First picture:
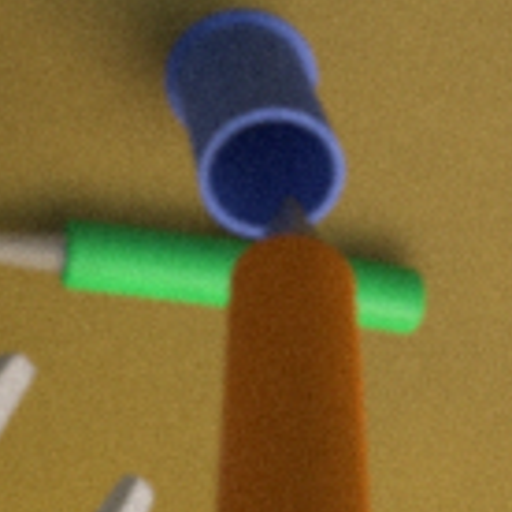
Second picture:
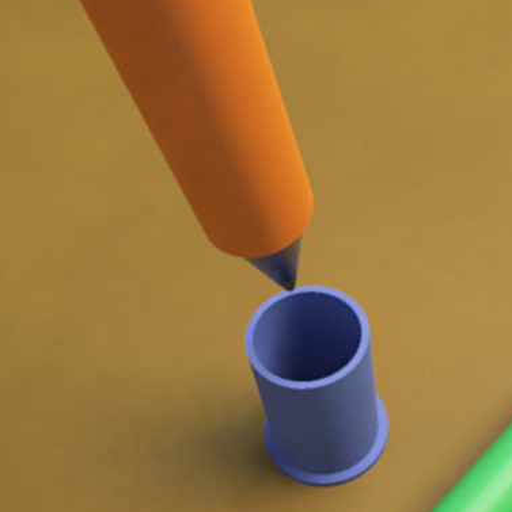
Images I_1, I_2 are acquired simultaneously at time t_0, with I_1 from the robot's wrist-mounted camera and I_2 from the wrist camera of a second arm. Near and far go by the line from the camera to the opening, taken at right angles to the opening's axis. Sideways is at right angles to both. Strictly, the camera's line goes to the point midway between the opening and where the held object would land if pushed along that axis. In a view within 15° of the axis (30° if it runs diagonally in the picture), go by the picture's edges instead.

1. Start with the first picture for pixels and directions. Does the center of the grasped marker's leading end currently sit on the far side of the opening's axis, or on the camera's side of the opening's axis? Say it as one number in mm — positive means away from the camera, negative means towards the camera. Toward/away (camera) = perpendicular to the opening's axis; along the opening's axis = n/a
-2
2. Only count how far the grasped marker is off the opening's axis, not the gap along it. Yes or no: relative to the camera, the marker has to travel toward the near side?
No
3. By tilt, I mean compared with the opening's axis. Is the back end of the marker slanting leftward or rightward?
It slants leftward.
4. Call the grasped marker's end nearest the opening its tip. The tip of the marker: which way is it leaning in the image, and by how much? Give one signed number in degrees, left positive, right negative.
-8.3°
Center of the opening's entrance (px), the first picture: x=272, y=175
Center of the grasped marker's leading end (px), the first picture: x=290, y=201
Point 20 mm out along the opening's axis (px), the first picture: x=292, y=240
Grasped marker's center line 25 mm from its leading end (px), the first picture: x=292, y=291
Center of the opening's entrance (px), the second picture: x=306, y=335
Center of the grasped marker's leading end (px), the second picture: x=290, y=287
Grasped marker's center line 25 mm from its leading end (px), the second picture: x=255, y=206
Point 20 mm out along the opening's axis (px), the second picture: x=293, y=268
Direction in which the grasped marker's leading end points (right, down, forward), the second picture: [0.16, 0.43, 0.89]
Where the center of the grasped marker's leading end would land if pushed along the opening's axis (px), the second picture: x=299, y=327
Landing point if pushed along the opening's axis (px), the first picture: x=277, y=162
